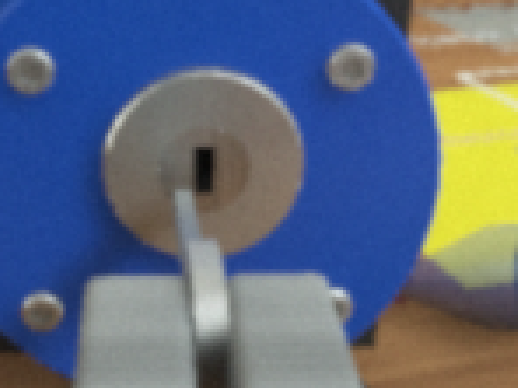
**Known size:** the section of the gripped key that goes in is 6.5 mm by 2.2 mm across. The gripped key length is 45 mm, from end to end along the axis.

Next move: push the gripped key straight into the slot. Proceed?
Not yet. Shift the gripped key 3.8 mm right and 3.4 mm closer to the camera. Then push it straight in.
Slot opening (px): (204,170)
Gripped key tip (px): (181,205)
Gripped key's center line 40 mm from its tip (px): (208,355)
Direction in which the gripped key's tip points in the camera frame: [-0.02, -0.41, 0.91]
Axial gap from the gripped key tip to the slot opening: 2.4 mm
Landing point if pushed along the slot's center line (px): (180,198)
